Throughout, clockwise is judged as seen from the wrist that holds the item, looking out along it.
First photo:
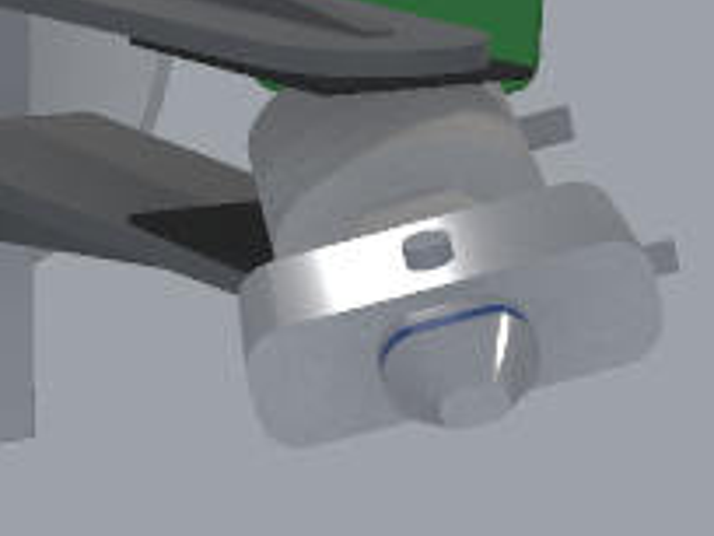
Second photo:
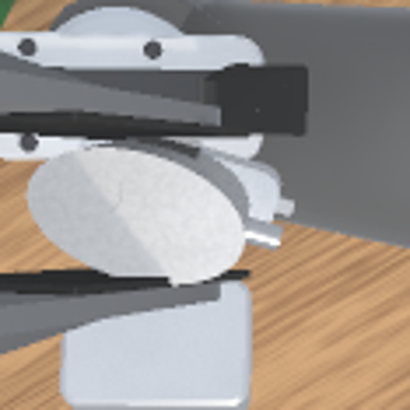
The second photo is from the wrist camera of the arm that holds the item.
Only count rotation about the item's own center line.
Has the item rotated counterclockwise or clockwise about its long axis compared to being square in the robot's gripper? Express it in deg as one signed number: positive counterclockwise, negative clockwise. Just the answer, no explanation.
-16
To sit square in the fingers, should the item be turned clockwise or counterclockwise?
counterclockwise
